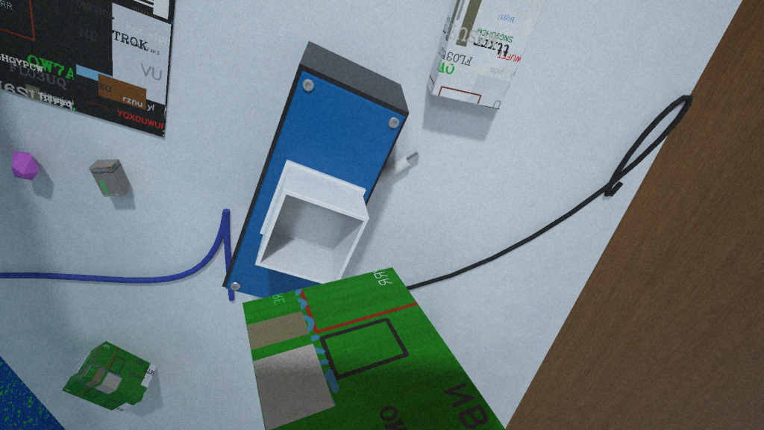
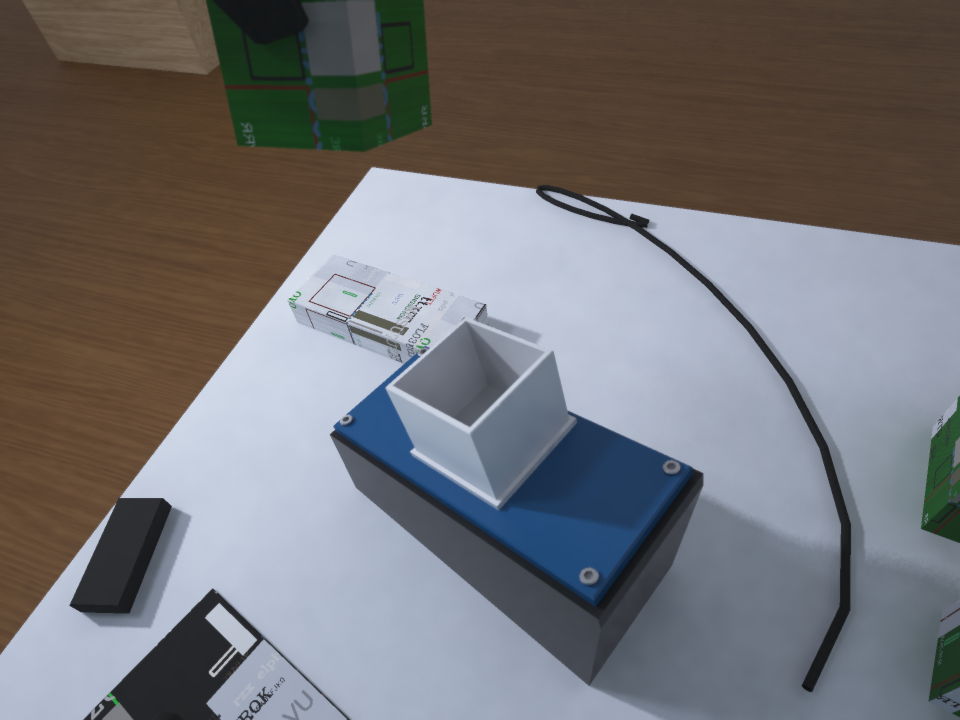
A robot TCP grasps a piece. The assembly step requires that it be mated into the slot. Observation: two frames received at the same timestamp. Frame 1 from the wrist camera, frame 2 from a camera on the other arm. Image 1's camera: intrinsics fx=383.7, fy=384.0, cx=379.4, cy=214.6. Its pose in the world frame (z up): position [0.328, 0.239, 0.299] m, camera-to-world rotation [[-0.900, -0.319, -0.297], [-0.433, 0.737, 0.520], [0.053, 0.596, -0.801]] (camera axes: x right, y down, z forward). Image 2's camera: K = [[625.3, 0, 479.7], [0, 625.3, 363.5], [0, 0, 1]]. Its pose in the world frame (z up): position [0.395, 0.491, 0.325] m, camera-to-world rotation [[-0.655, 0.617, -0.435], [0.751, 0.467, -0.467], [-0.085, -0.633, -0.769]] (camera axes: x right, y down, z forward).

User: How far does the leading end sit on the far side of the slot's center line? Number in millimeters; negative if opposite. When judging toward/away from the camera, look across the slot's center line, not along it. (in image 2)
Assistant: 16

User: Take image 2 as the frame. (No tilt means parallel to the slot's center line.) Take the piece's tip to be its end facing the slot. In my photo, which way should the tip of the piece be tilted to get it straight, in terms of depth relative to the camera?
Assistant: Away from the camera

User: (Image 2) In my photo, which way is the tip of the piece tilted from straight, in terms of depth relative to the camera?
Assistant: Toward the camera

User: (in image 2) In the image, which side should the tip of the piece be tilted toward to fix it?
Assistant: Right

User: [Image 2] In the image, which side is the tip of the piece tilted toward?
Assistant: Left

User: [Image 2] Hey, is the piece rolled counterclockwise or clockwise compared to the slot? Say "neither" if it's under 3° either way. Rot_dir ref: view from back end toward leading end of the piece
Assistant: counterclockwise

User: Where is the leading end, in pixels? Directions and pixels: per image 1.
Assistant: [324, 335]

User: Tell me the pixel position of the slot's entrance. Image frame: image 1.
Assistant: [311, 242]

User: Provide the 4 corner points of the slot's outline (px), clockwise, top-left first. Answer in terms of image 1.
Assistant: [286, 194], [363, 221], [334, 284], [260, 263]

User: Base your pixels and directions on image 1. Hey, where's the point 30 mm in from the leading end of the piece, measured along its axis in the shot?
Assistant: [359, 426]

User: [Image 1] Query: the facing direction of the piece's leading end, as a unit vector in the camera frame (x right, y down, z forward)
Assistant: [-0.40, -0.51, 0.76]

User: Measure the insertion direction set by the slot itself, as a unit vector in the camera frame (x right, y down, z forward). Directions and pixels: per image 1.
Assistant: [-0.15, -0.42, 0.90]

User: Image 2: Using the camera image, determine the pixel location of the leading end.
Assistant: [339, 135]

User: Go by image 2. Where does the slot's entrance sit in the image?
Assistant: [467, 369]

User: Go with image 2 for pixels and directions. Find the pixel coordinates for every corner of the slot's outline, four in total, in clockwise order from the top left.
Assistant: [392, 385], [465, 320], [545, 352], [469, 427]

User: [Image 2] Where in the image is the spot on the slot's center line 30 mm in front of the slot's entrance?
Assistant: [445, 308]

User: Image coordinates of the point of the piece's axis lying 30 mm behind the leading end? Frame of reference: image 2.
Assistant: [324, 24]

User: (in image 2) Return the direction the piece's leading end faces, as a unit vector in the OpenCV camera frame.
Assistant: [0.03, 0.87, 0.50]

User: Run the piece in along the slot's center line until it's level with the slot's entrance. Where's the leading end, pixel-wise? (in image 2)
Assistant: [430, 356]

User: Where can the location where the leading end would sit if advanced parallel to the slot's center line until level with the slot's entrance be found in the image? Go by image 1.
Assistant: [321, 210]
